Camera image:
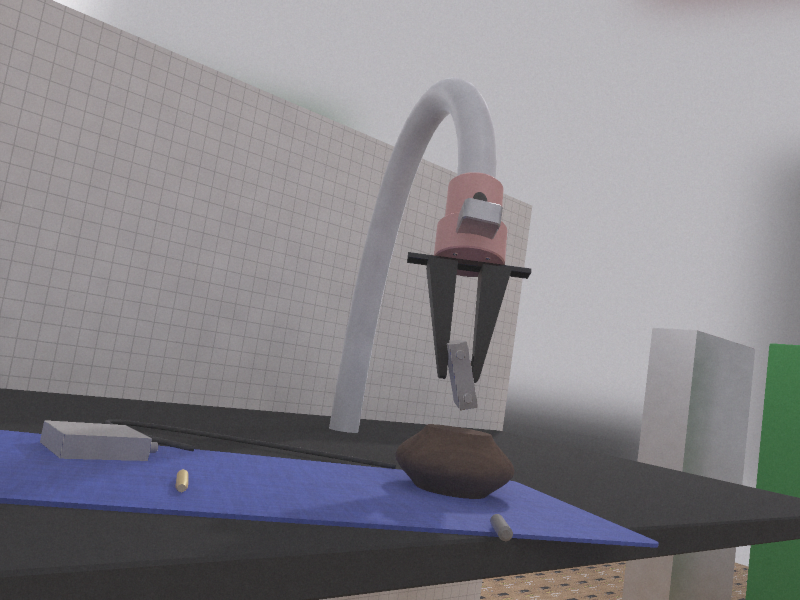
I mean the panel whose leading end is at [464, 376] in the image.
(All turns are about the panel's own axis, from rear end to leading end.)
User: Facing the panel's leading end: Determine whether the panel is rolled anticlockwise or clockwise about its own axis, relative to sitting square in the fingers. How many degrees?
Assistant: anticlockwise, 17 deg

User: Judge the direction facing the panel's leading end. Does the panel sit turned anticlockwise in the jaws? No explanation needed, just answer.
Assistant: yes

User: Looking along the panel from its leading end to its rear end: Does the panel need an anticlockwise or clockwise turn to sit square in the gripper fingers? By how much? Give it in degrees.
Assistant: clockwise, 17 deg
